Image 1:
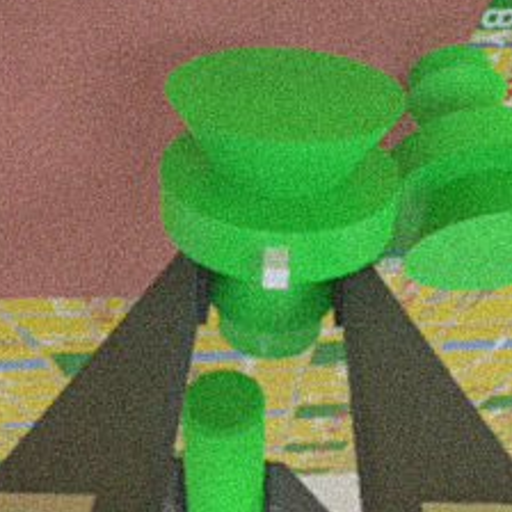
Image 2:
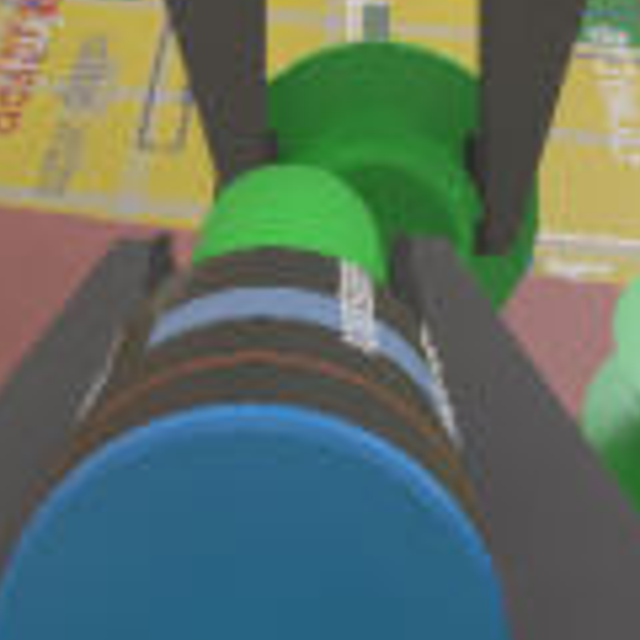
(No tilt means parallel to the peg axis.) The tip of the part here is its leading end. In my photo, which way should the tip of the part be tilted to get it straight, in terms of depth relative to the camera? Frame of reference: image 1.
Away from the camera

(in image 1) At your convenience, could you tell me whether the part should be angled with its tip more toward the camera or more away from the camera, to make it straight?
Away

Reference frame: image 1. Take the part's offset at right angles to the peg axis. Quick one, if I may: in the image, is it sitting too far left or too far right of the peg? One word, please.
right

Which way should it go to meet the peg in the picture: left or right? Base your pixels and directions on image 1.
Left

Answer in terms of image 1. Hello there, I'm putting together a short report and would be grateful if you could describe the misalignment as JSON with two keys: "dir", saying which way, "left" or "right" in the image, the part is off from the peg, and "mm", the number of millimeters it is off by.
{"dir": "right", "mm": 12}

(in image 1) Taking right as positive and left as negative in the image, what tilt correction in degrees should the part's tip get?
2°

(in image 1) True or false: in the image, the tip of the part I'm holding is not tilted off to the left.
False

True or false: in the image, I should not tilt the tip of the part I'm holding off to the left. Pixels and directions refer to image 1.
True

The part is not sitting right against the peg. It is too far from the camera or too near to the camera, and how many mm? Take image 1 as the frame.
Too far from the camera, by 4 mm.
